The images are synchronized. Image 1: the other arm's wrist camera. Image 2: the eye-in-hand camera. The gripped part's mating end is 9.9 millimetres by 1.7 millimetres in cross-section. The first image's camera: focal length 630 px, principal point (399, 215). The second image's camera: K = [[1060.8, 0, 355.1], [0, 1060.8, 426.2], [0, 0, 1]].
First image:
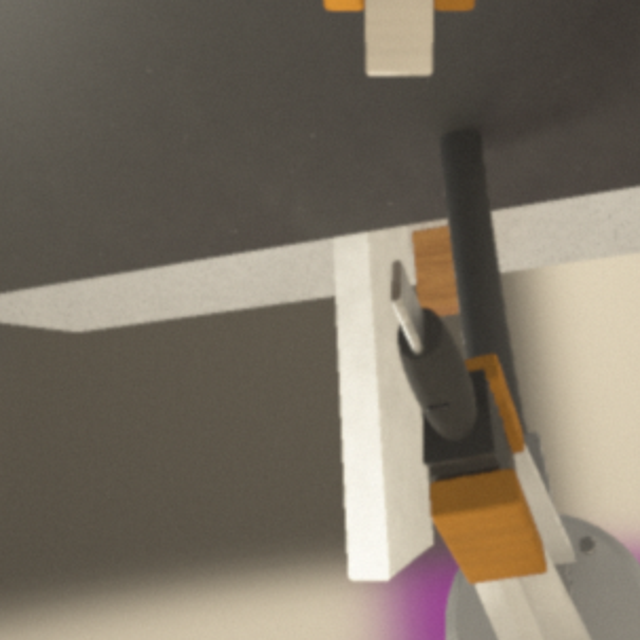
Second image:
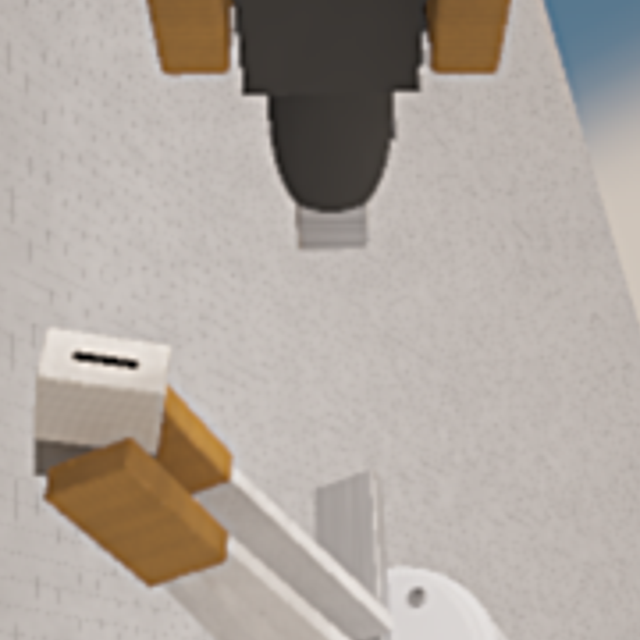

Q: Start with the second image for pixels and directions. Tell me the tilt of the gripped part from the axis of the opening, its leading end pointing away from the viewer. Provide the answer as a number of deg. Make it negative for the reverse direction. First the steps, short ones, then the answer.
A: If it were straight, the gripped part would be seen about 53° from end-on
It's seen about 34° from end-on
Its back end leans 53 - 34 = 19° toward the viewer, so its leading end points away from the viewer
So: 19
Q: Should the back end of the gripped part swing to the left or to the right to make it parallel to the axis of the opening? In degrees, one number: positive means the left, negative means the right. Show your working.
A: Leading end at (332, 245)
30 mm back along its center line: (330, 96)
If it were straight, that would be at (385, 51)
The difference has a component of 49.9 px to the left
At about 8.43 px/mm, that's 49.9 / 8.43 = 5.9 mm
Its back end leans asin(5.9 / 30) = 11° that way, so its leading end points to the right
So: -11
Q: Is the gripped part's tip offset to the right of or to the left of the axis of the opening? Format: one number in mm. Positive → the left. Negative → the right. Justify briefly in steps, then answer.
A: Leading end at (332, 245), opening at (105, 360)
Gap along the axis ≈ 28.7 mm
Pushed straight in, it lands at (293, 385)
Its miss has a component of 189.1 px to the right
Scale that way ≈ 6.41 px/mm
Offset = 189.1 / 6.41 = 29.5 mm
So: -29.5
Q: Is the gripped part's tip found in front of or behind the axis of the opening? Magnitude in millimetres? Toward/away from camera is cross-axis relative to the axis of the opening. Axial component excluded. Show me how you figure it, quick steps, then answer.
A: The second image: leading end at (332, 245), opening at (105, 360)
The first image: leading end at (396, 279), opening at (399, 63)
Let g be the gap along the axis, d the offset away from the second image's camera, and s the offset to the right in the second image
s ≈ 29.5 mm
In the second image it looks 19.3 mm out along the axis: 0.71 g + 0.7 d - 0.09 s = 19.3
In the first image it looks -0.5 mm across the axis (right is positive): -1.0 d + 0.06 s = -0.5
Solving: g = 28.7 mm, d = 2.3 mm
So: 2.3 mm behind
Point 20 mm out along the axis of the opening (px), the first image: (399, 165)
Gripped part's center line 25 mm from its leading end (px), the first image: (437, 374)
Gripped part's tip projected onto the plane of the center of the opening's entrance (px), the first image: (395, 105)
